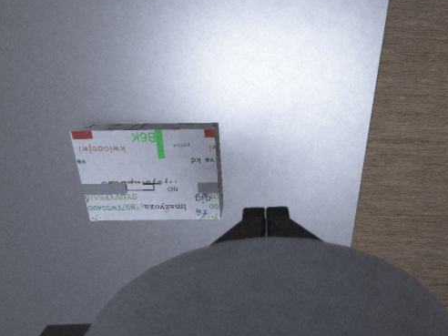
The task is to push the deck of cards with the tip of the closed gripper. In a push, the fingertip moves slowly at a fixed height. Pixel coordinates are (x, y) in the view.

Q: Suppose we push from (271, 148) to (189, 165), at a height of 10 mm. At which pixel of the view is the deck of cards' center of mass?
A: (153, 171)

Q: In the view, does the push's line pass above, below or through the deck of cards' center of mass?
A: Through it

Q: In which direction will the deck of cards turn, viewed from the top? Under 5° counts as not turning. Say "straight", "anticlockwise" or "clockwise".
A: straight
